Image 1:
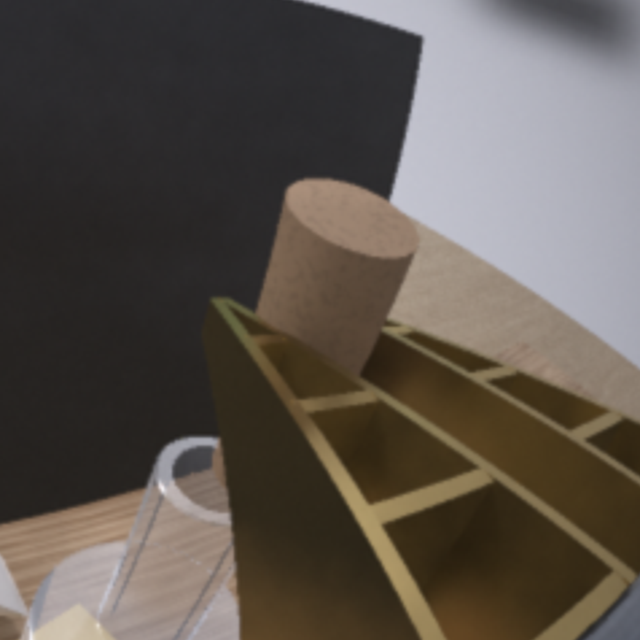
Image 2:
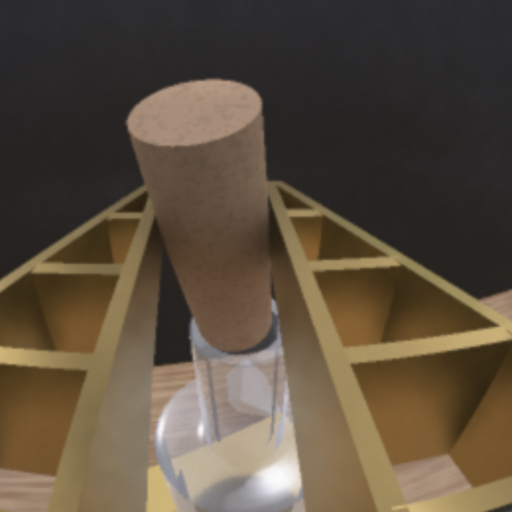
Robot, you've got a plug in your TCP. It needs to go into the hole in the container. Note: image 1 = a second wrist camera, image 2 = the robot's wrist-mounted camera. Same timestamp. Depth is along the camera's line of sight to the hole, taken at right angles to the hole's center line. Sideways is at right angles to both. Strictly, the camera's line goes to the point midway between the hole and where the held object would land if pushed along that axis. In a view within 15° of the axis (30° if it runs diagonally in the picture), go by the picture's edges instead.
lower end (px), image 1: (253,467)
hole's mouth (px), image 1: (216,477)
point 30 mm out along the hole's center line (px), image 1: (276,317)
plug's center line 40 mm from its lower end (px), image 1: (351,222)
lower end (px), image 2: (234,320)
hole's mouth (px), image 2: (241,325)
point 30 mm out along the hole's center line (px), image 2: (239,198)
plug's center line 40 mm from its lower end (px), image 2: (194,115)
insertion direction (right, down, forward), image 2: [-0.01, 0.88, 0.48]
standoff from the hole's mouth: 10.1 mm
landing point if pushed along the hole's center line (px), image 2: (236,357)
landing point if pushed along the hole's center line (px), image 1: (230,515)

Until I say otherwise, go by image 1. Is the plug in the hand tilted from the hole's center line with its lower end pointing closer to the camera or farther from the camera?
farther

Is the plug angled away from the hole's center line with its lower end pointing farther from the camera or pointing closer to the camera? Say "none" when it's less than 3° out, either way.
farther

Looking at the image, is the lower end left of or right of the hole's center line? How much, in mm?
right, 4.7 mm

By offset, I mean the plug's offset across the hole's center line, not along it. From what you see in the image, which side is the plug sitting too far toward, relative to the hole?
The right

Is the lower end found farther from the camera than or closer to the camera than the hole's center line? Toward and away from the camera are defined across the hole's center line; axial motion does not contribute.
closer
